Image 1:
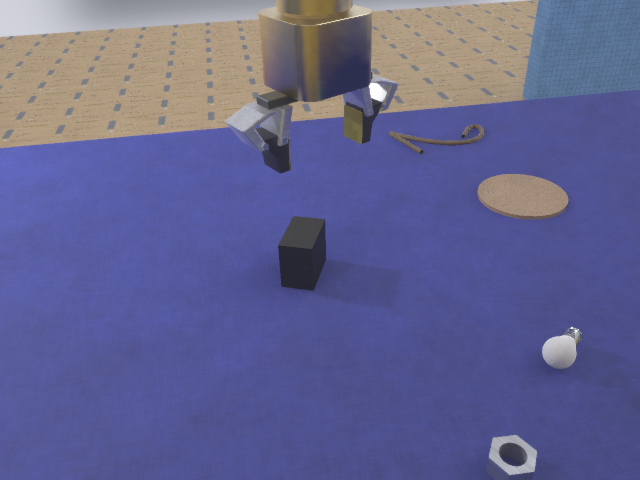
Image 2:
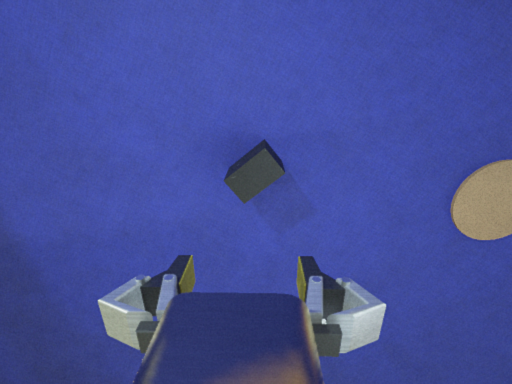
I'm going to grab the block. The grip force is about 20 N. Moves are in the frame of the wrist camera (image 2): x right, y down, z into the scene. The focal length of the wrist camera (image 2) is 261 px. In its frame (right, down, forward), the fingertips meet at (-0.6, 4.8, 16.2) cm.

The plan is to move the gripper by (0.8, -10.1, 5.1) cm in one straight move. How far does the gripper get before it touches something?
All the way

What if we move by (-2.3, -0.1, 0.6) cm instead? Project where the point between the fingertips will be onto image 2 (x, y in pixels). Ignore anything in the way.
(210, 264)

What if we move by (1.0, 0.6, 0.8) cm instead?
(262, 274)

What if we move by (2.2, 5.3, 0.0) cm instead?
(280, 353)

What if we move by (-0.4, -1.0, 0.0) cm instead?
(238, 253)

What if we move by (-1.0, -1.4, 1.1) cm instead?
(230, 243)

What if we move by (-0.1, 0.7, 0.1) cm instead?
(243, 280)

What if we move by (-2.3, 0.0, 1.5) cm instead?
(213, 262)

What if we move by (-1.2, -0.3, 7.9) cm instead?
(235, 240)
